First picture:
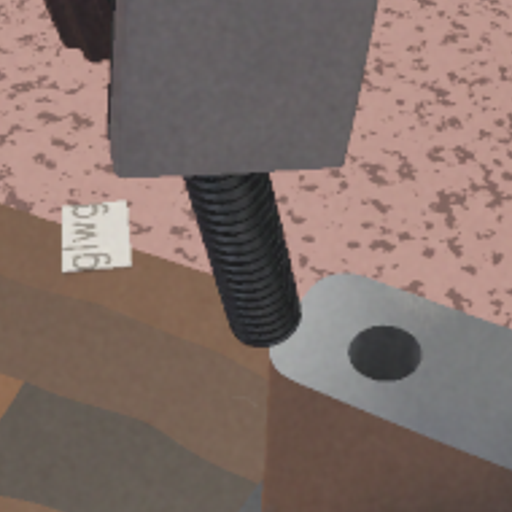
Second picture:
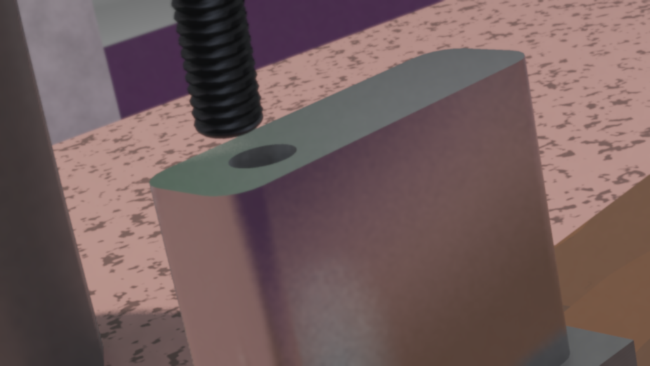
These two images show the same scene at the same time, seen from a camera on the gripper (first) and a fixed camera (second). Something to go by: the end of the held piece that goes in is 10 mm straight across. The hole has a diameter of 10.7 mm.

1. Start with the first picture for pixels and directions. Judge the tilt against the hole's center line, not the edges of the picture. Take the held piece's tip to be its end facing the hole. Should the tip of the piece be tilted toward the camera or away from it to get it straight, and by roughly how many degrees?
Toward the camera, 8°
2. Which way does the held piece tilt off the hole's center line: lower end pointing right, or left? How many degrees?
9° right
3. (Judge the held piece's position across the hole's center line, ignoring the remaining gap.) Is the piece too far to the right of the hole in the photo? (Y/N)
N
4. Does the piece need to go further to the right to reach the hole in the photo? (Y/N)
Y
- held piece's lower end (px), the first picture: [266, 319]
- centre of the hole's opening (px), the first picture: [385, 352]
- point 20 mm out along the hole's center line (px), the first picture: [399, 251]
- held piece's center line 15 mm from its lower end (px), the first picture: [246, 248]
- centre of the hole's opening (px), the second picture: [262, 156]
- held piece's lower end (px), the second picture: [229, 123]
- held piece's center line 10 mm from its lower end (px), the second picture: [218, 58]
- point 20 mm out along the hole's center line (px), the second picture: [235, 29]
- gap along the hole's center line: 11 mm
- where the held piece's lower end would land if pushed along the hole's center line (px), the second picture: [245, 195]
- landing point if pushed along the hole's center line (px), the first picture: [264, 370]
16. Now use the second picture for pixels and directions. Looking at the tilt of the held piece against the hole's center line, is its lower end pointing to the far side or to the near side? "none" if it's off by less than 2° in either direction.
far side
